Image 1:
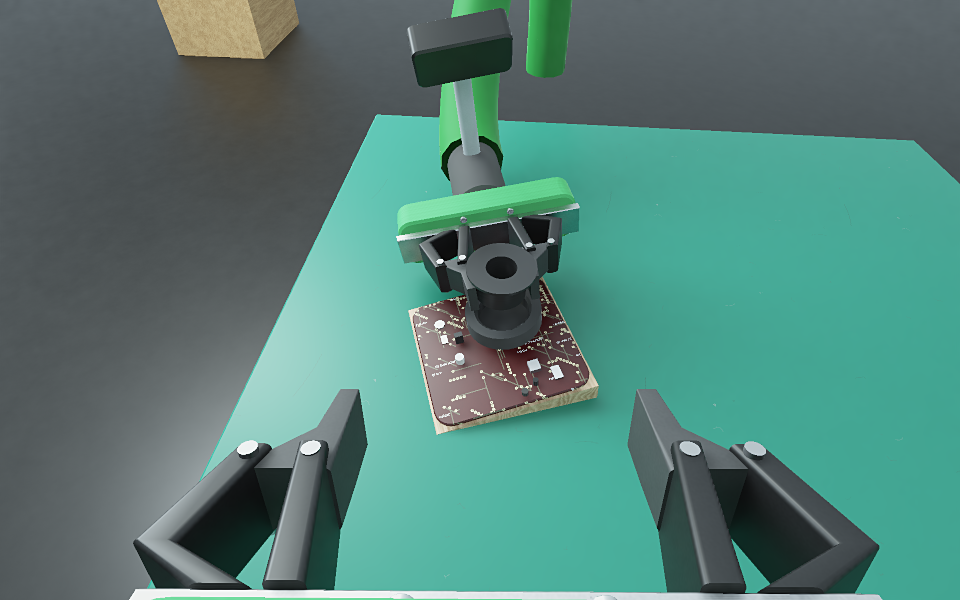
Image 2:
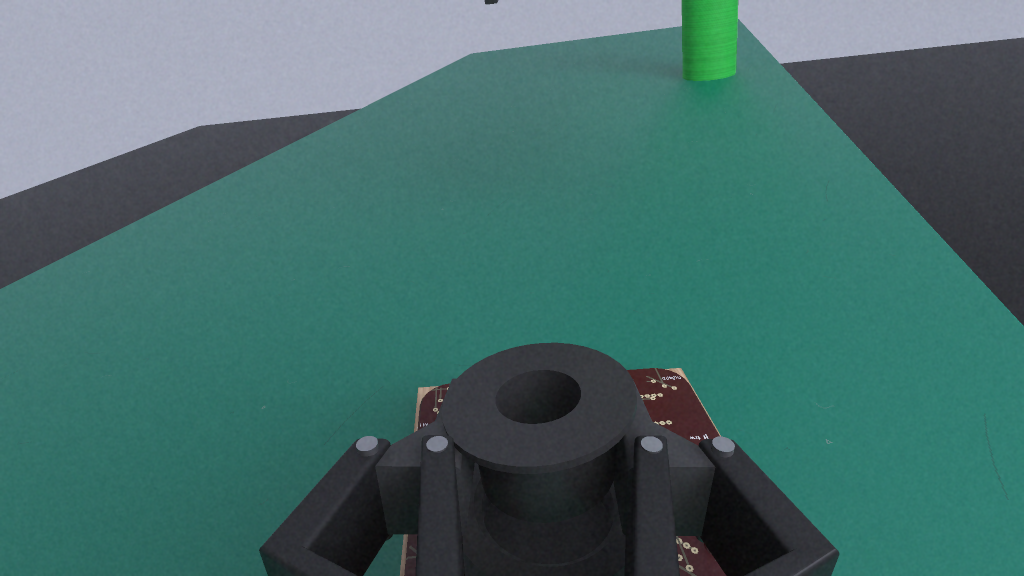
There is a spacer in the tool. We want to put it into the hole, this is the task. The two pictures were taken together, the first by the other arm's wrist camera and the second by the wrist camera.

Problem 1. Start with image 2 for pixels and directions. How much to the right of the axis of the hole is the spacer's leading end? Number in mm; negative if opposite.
-0.1
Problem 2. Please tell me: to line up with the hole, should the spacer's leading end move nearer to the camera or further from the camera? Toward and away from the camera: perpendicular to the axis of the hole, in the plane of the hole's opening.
Further
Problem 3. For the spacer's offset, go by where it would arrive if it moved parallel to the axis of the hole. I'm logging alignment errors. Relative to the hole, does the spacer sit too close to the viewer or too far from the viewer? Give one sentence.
It sits too close to the viewer.
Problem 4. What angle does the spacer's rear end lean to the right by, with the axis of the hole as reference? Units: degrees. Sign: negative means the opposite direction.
-6
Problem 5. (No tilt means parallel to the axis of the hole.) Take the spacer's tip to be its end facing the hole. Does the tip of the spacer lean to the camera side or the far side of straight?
It leans to the camera side, by 2°.
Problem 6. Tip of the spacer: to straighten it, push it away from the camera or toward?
Away
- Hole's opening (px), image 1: (502, 308)
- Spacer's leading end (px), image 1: (500, 291)
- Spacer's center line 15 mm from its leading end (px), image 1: (501, 275)
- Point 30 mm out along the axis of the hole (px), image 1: (498, 278)
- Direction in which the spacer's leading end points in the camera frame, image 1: [0.00, 0.65, 0.76]
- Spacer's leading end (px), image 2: (547, 467)
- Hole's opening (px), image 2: (547, 498)
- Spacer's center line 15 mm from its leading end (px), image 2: (541, 421)
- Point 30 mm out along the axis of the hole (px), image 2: (548, 413)
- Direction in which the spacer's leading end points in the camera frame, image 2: [0.12, 0.90, 0.43]
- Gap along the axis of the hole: 14.7 mm
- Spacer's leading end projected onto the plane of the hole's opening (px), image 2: (547, 507)
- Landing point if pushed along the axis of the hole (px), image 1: (502, 305)
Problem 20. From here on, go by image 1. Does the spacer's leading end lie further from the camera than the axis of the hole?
Yes
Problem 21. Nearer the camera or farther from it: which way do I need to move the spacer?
Nearer the camera.
